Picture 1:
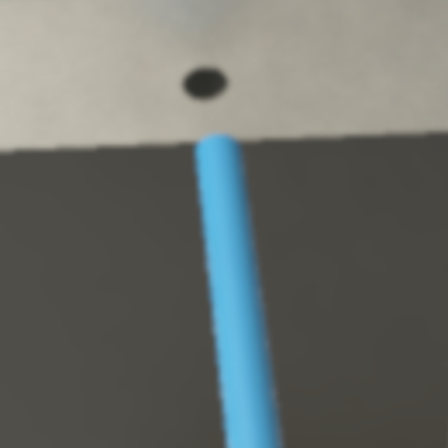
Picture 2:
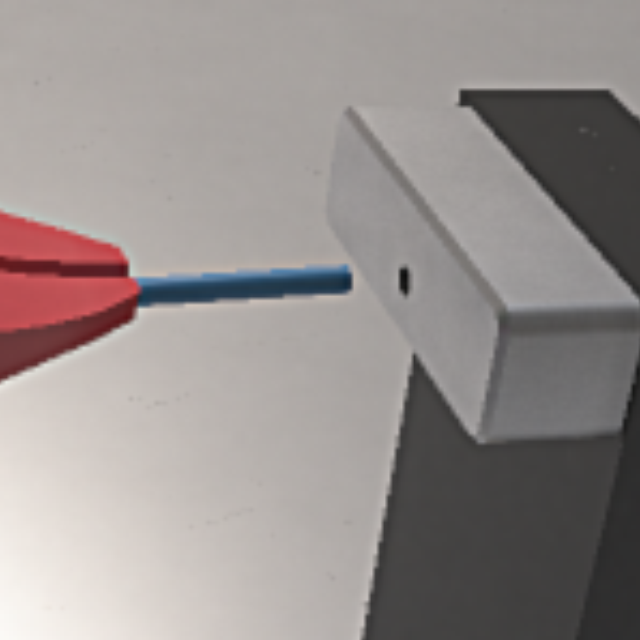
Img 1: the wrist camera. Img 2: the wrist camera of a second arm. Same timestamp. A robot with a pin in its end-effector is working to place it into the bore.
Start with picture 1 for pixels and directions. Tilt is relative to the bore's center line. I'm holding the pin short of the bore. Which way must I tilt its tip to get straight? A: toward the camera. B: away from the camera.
B
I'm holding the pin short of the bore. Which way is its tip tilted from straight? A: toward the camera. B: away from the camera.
A
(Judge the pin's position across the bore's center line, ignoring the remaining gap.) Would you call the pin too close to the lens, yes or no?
Yes
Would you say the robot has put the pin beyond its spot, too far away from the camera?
No
